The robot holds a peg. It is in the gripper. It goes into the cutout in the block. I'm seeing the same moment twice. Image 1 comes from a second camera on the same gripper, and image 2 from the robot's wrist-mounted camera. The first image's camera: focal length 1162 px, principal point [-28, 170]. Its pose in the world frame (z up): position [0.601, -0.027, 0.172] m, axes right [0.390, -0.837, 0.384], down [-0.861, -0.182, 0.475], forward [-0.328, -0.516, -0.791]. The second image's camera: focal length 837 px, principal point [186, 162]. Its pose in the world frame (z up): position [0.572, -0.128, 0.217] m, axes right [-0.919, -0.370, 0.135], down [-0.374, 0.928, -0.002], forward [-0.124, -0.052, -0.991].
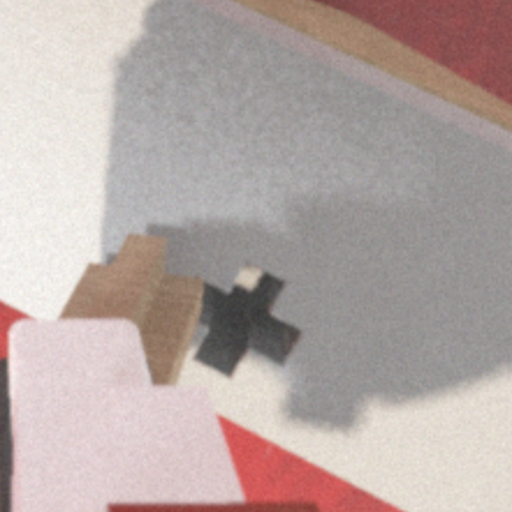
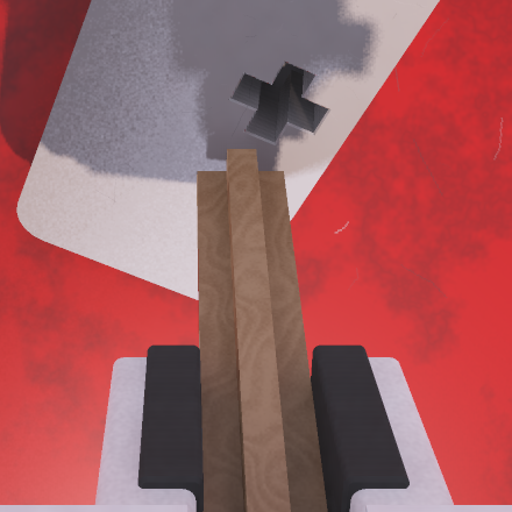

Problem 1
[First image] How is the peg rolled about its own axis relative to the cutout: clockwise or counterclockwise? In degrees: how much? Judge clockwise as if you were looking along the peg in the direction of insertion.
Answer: 21.5° counterclockwise
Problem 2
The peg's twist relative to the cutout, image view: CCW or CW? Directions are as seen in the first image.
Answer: CCW
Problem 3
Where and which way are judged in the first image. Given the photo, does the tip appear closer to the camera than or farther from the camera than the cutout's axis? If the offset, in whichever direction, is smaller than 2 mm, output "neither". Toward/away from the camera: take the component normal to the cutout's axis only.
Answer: Closer
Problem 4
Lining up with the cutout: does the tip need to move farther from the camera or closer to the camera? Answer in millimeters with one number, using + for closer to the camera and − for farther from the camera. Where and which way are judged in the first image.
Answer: -4.4
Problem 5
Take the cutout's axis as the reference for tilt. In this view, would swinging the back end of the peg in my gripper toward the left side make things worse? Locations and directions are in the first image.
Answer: Yes
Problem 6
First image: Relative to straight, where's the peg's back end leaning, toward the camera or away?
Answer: It's leaning away from the camera.
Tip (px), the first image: [144, 286]
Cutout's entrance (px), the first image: [238, 321]
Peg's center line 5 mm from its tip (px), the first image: [137, 302]
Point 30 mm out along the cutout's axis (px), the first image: [226, 407]
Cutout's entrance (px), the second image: [279, 104]
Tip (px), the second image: [239, 181]
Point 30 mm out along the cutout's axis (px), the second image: [269, 207]
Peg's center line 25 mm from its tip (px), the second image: [246, 280]
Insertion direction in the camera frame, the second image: [0.14, -0.61, 0.78]
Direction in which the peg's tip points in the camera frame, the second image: [0.00, -0.67, 0.75]
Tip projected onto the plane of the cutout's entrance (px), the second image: [243, 158]
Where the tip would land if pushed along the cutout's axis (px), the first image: [150, 270]
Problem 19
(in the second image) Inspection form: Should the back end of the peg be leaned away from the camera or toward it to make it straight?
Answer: The back end should be leaned 3.4° toward the camera.
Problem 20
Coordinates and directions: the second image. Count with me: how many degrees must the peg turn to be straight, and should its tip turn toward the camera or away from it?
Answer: 3.4 degrees, away from the camera.
